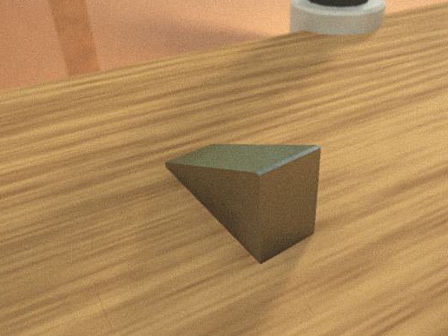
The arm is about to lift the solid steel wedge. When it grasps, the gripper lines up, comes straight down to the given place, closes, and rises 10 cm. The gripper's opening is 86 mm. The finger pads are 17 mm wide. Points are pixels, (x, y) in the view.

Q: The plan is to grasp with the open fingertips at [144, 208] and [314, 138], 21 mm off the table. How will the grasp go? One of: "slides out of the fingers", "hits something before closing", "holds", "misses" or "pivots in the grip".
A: holds
